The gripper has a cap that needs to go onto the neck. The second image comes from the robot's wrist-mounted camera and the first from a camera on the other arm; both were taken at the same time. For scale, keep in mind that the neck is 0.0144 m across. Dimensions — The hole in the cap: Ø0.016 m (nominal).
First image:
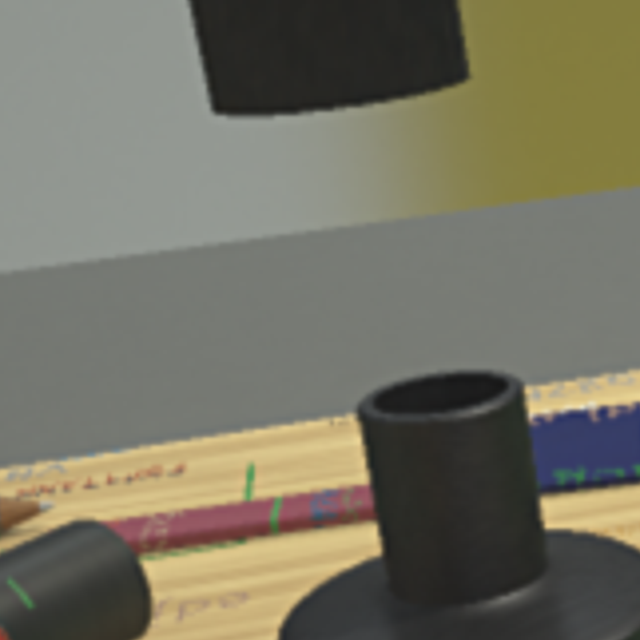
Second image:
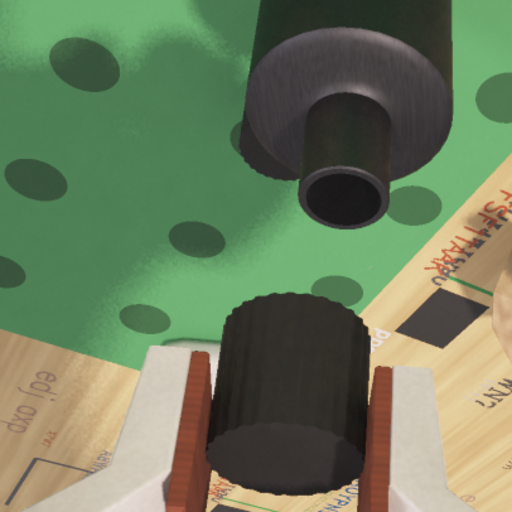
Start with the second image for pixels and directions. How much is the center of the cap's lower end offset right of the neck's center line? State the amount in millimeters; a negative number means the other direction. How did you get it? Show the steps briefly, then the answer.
Leading end at (297, 336), neck at (343, 200)
Gap along the axis ≈ 25.4 mm
Pushed straight on, it lands at (310, 205)
Its miss has a component of 33.0 px left
Scale that way ≈ 6.4 px/mm
Offset = 33.0 / 6.4 = 5.2 mm
Answer: -5.2

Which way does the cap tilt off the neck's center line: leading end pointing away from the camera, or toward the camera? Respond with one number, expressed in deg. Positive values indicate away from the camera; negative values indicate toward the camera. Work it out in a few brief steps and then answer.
If it were straight, the cap would be seen about 55° from end-on
It's seen about 56° from end-on
Its back end leans 56 - 55 = 1° away from the camera, so its leading end points toward the camera
Answer: -1

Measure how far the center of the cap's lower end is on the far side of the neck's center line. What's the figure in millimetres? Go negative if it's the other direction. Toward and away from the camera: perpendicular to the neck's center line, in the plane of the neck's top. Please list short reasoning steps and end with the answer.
The second image: leading end at (297, 336), neck at (343, 200)
The first image: leading end at (342, 94), neck at (440, 393)
Let g be the gap along the axis, d the offset away from the second image's camera, and s the offset to the right in the second image
s ≈ -5.2 mm
In the second image it looks 19.8 mm out along the axis: 0.73 g + 0.68 d + 0.01 s = 19.8
In the first image it looks 25.5 mm out along the axis: 0.96 g - 0.12 d - 0.25 s = 25.5
Solving: g = 25.4 mm, d = 1.9 mm
Answer: 1.9

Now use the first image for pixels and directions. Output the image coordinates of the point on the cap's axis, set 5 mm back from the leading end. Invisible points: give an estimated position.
(331, 31)

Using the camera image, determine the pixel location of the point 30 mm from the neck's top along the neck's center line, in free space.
(383, 34)

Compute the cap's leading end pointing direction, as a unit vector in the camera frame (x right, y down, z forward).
[0.11, 0.93, 0.35]

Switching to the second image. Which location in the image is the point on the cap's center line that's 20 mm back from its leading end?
(285, 459)

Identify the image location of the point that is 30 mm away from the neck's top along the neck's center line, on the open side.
(332, 357)

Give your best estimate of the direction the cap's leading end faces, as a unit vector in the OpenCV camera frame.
[0.00, -0.84, 0.55]

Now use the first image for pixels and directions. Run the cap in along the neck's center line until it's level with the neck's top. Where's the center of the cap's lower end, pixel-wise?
(392, 388)

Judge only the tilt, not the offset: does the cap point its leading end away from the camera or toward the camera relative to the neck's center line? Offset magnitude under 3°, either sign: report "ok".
ok
